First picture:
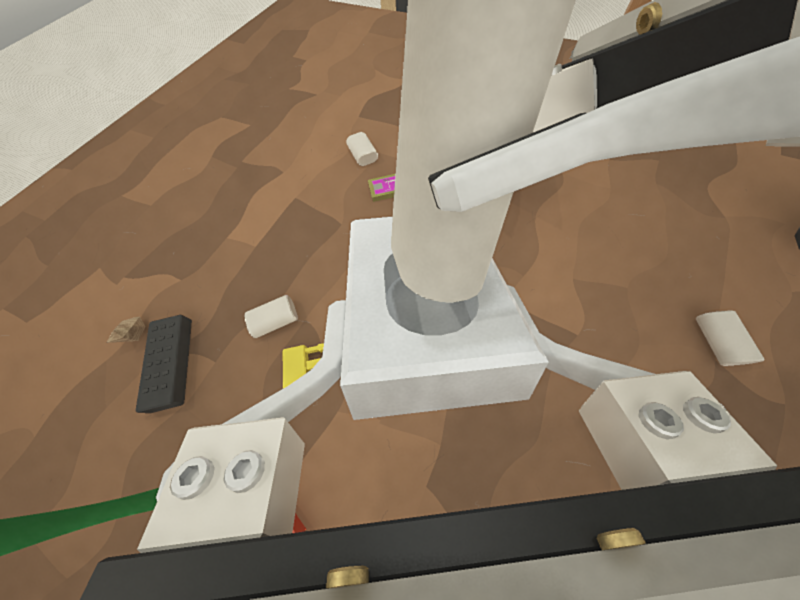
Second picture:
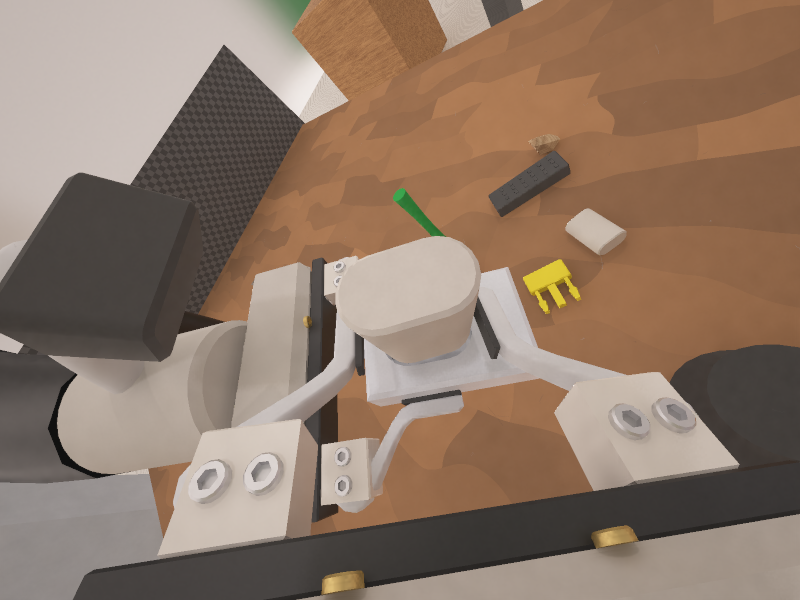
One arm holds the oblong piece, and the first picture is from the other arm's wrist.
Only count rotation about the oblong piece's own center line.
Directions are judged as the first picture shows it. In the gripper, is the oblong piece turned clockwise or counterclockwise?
counterclockwise
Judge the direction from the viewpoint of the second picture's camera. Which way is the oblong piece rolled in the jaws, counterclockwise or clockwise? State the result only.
counterclockwise
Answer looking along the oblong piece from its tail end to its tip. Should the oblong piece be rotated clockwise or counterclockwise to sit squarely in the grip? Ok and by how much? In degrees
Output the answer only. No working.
7.3 deg clockwise
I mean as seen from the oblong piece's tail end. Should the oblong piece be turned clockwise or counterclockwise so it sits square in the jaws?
clockwise
